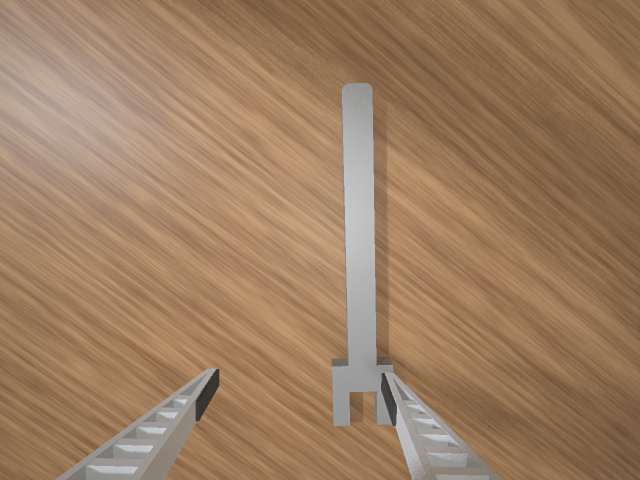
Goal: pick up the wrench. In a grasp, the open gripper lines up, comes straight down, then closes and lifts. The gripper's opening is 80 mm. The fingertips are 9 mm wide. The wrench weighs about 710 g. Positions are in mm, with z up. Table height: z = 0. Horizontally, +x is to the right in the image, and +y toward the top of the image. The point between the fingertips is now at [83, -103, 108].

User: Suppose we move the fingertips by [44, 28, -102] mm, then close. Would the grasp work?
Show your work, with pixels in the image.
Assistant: Open fingertips: [313, 275] and [412, 277]
Their height above the table: 6 mm
Way in: clear.
The fingers overlap it by 7 mm from their tips.
Width at the pads: 22 mm
Once gripped, the pads press on it head-on.
Weight: about 710 g
Center of mass: [359, 278], 1 mm horizontally from the middle of where it's gripped
The pads can hold that.
Answer: Yes

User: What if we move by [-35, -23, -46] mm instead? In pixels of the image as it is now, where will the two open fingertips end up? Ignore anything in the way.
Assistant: [189, 371] and [313, 374]

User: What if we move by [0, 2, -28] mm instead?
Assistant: [235, 348] and [372, 351]

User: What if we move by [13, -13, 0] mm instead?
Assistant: [247, 401] and [407, 405]

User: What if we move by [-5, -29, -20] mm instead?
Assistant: [223, 406] and [364, 409]

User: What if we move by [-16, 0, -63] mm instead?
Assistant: [225, 327] and [340, 330]

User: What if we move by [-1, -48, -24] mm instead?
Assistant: [233, 431] and [369, 434]

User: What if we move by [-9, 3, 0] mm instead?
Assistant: [201, 371] and [363, 375]

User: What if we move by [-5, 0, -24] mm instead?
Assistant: [225, 354] and [365, 357]
